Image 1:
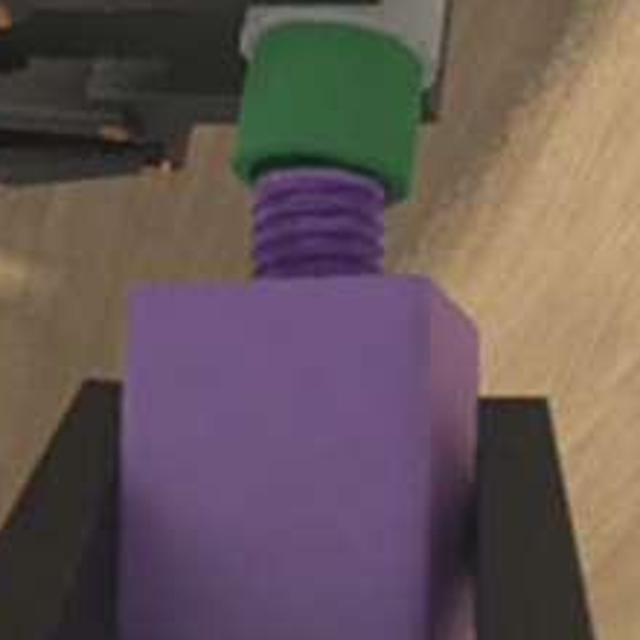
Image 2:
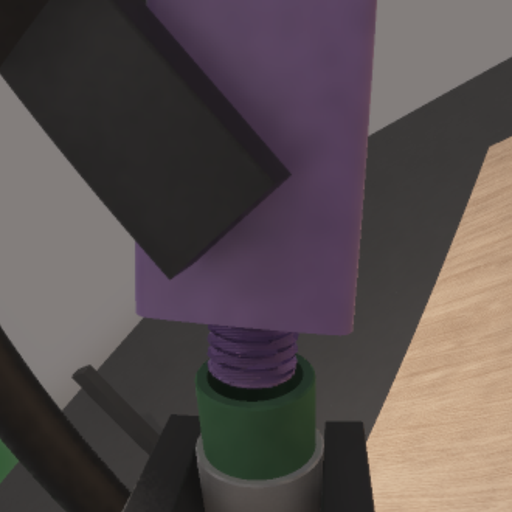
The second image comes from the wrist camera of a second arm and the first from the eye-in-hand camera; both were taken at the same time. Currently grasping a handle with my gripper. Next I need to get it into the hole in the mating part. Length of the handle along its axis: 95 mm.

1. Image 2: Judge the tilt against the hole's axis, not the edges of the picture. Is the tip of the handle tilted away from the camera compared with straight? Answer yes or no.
no
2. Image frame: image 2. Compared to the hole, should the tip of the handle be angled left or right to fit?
Right.
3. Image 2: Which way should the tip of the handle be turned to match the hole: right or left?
Right
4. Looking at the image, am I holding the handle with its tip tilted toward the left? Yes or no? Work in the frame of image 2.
Yes
